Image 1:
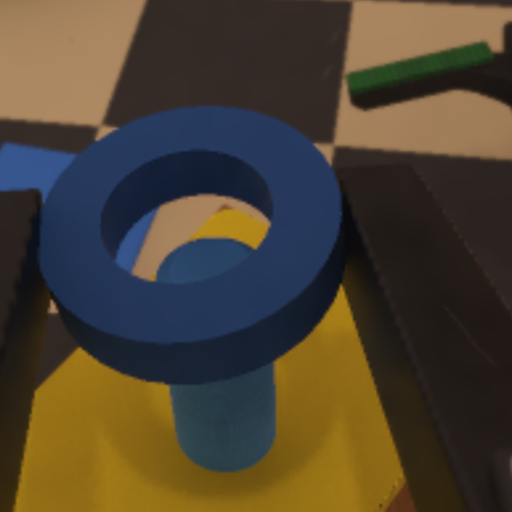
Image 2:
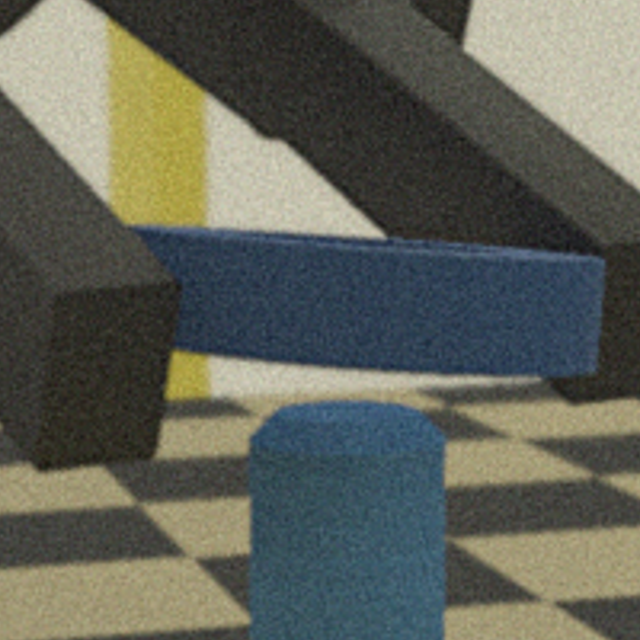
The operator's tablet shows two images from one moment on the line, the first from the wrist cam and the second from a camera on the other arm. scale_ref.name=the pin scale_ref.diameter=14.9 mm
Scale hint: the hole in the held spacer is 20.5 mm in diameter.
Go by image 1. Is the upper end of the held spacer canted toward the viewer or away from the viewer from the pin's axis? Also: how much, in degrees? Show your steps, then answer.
If it were straight, the held spacer would be seen about 40° from end-on
It's seen about 40° from end-on
Its upper end leans 40 - 40 = 0°
=> 0°
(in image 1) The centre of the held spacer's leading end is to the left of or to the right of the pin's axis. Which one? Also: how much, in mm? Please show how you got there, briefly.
Bottom at x=196, y=257, pin at x=212, y=271
Gap along the axis ≈ 4.2 mm
Pushed straight on, it lands at x=198, y=279
Its miss has a component of 13.9 px to the left
Scale that way ≈ 8.02 px/mm
Offset = 13.9 / 8.02 = 1.7 mm
=> left, 1.7 mm
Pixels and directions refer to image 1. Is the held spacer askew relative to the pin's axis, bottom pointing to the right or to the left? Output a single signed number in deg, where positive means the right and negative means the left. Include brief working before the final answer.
Bottom at x=196, y=257
10 mm back along its center line: x=183, y=203
If it were straight, that would be at x=191, y=202
The difference has a component of 8.2 px to the left
At about 8.64 px/mm, that's 8.2 / 8.64 = 0.9 mm
Its upper end leans asin(0.9 / 10) = 5° that way, so its bottom points to the right
=> 5
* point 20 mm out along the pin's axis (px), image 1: x=202, y=157
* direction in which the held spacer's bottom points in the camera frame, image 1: [0.19, 0.71, 0.68]
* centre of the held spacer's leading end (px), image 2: x=358, y=352
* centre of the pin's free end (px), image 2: x=346, y=411
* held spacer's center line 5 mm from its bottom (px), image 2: x=363, y=286
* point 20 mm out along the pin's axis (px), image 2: x=345, y=143
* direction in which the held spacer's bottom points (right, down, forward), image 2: [-0.07, 0.99, 0.09]
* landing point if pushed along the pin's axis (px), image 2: x=358, y=406
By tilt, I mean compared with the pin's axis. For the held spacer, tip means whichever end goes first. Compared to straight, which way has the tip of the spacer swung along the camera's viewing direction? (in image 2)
Toward the camera
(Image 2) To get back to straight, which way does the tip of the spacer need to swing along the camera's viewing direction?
Away from the camera
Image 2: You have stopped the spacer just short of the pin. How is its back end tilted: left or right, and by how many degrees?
Right, 4°
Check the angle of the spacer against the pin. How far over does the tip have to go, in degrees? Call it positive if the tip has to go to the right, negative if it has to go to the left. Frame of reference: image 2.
+4°
